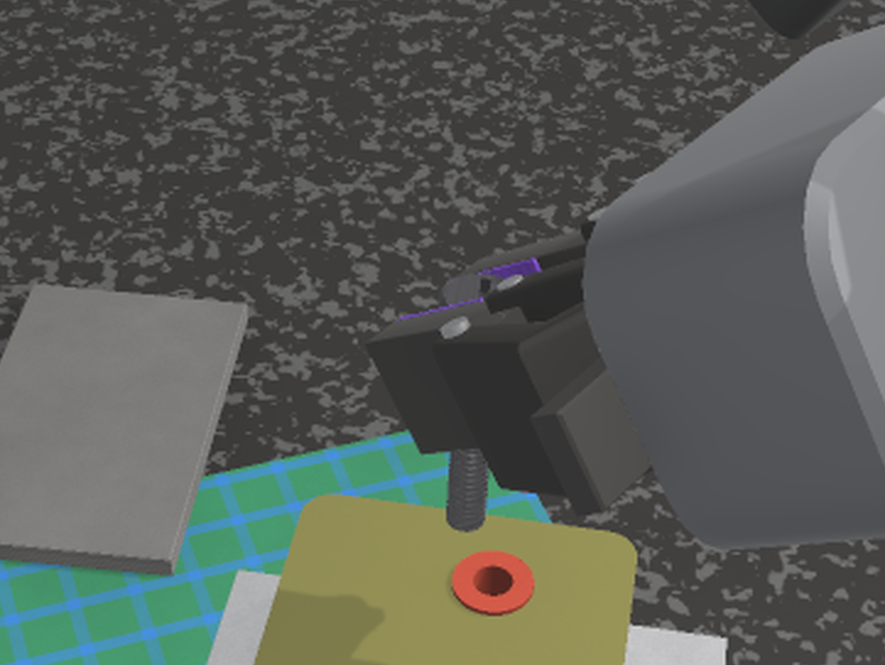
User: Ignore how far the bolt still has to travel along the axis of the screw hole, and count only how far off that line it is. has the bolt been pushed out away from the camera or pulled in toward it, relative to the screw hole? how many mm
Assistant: pulled in toward the camera, 3.9 mm

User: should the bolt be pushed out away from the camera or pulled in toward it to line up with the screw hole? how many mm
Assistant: pushed out away from the camera, 3.9 mm

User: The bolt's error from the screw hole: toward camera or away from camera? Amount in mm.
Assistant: Toward camera, 3.9 mm.

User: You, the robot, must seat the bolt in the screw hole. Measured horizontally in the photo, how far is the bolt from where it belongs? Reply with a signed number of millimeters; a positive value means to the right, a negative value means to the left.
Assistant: -6.3 mm

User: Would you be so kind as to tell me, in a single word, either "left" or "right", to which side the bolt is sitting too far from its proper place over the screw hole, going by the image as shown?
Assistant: left

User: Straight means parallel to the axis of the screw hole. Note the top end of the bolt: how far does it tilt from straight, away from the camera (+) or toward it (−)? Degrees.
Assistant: 3°

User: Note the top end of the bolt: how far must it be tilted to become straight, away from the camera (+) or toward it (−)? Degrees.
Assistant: -3°

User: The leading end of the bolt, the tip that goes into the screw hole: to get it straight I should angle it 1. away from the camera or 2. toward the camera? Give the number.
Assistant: 1
